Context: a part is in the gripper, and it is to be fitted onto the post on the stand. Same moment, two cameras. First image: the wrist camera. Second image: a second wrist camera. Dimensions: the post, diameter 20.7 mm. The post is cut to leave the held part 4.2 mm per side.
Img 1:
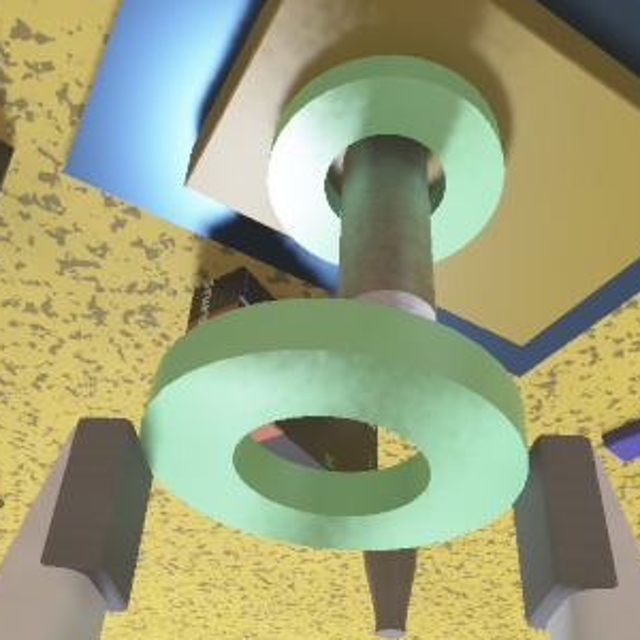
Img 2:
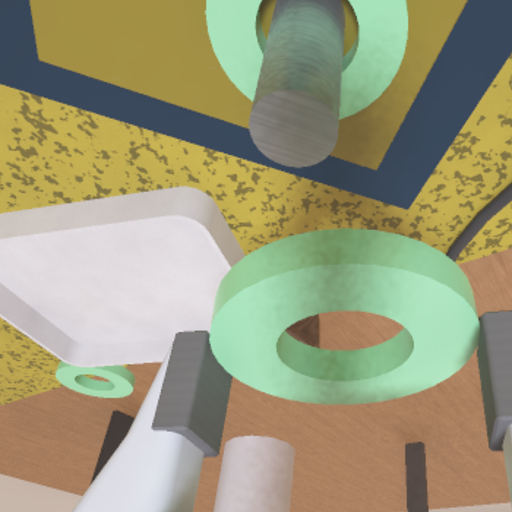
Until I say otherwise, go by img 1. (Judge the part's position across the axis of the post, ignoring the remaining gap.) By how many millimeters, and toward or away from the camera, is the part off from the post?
21 mm toward the camera.

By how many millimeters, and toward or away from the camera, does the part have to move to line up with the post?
21 mm away from the camera.

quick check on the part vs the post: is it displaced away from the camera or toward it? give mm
toward the camera, 21 mm

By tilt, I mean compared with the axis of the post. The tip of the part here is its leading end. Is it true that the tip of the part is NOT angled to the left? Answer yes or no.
yes

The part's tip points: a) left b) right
b

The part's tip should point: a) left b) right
a

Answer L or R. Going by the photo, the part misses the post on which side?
L

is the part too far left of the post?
yes

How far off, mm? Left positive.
9 mm
